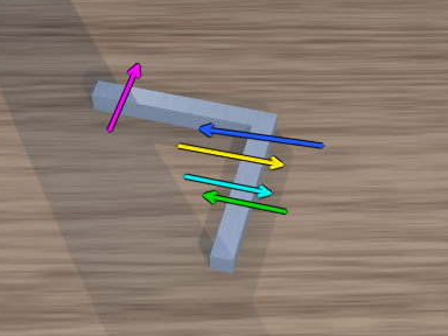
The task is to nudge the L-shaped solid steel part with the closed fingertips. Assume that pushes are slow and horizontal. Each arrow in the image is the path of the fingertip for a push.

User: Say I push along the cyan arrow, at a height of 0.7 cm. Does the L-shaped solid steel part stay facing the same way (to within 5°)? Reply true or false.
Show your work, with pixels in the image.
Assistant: The push goes from (185, 176) to (269, 193).
In the image, it goes mostly right.
The center of mass is at (210, 149).
The push's line passes below the center of mass.
Pushing right, below the center of mass, turns it counterclockwise.
Answer: false
